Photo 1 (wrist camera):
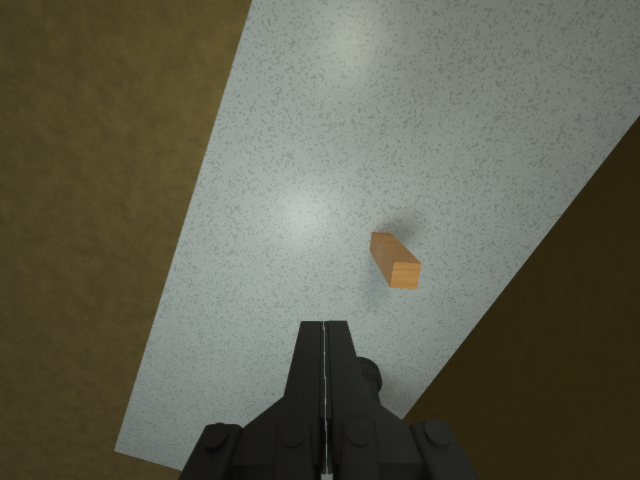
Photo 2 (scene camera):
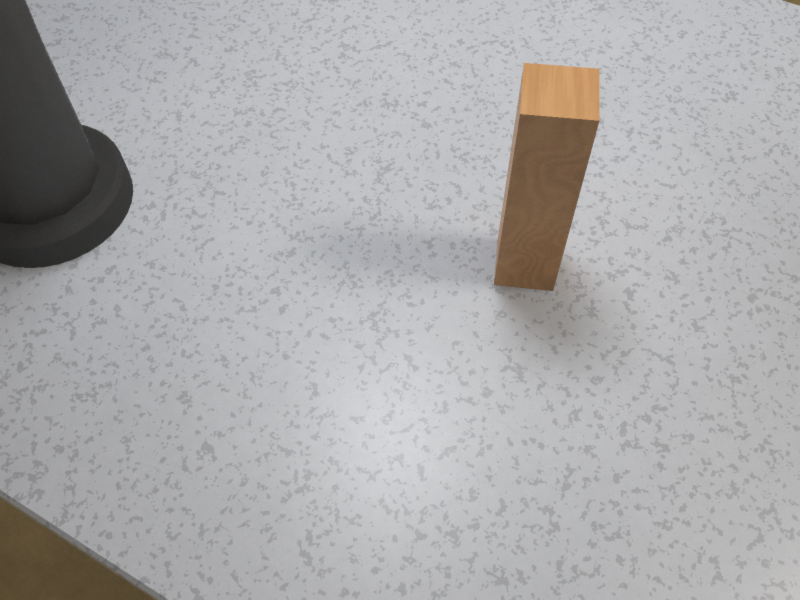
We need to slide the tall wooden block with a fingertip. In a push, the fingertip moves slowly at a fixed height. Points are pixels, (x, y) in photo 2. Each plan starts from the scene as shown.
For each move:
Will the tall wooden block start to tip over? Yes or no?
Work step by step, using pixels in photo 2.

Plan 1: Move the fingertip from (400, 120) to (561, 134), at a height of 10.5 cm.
Center of mass: (540, 189)
The push is 10.5 cm up, and the edge of the base is 1.7 cm past the center of mass.
Tipping takes table friction over about 0.2, and most tables have more.
Answer: Yes

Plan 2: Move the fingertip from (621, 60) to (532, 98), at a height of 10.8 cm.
Center of mass: (540, 189)
The push is 10.8 cm up, and the edge of the base is 1.7 cm past the center of mass.
Tipping takes table friction over about 0.2, and most tables have more.
Answer: Yes
